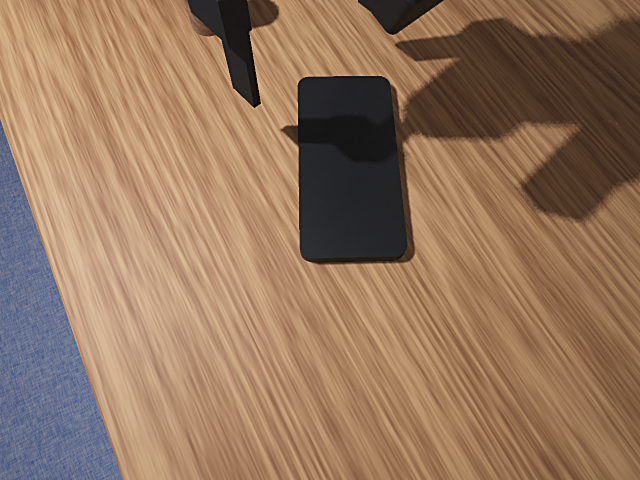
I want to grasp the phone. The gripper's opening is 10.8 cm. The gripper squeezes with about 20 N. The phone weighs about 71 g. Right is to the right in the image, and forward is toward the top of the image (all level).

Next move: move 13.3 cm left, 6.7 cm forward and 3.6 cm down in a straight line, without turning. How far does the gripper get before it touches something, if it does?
All the way
